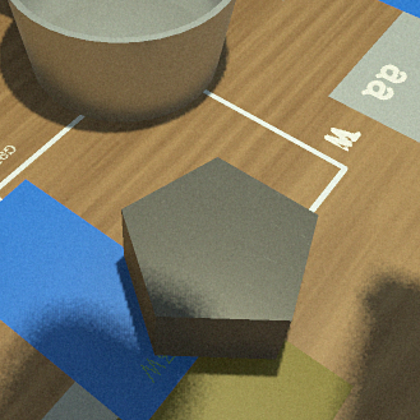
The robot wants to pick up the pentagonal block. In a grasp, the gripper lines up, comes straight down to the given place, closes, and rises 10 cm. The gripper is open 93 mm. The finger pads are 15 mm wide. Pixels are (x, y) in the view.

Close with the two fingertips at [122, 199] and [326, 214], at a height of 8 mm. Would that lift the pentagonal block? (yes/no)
no
